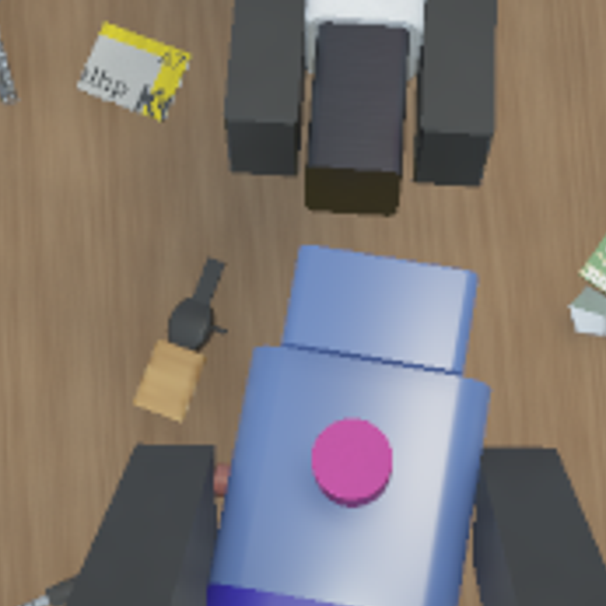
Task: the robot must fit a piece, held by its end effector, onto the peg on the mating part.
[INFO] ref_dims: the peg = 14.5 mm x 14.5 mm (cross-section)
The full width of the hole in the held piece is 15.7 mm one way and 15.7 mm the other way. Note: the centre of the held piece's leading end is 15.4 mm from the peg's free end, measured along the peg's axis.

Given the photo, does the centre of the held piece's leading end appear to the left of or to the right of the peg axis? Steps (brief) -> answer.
Leading end at [387, 282], peg at [352, 192]
Gap along the axis ≈ 15.4 mm
Pushed straight on, it lands at [393, 190]
Its miss has a component of 40.5 px to the right
Scale that way ≈ 6.58 px/mm
Offset = 40.5 / 6.58 = 6.2 mm
Final answer: Right
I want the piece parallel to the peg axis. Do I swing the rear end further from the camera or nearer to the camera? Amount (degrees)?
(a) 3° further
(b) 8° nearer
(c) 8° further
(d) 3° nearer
b
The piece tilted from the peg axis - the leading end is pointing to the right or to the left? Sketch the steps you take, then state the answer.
Leading end at [387, 282]
30 mm back along its center line: [353, 482]
If it were straight, that would be at [376, 479]
The difference has a component of 23.1 px to the left
At about 7.09 px/mm, that's 23.1 / 7.09 = 3.3 mm
Its rear end leans asin(3.3 / 30) = 6° that way, so its leading end points to the right
Final answer: Right
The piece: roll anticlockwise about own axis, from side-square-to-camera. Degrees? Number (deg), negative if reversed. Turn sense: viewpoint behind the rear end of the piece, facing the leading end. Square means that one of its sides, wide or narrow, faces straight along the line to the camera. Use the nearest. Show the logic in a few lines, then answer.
Across its leading end, its midline runs from [303, 269] to [473, 296]
Square to the camera, that would run from [303, 268] to [472, 297]
So it's rolled about 2° anticlockwise
Final answer: 2
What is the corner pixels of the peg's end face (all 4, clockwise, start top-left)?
[304, 165], [403, 172], [397, 217], [305, 211]
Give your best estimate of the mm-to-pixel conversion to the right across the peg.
6.6
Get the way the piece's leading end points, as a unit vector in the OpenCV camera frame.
[0.17, -0.96, 0.20]
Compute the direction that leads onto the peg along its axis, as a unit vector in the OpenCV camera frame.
[0.07, -0.94, 0.34]
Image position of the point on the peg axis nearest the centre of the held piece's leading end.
[346, 284]
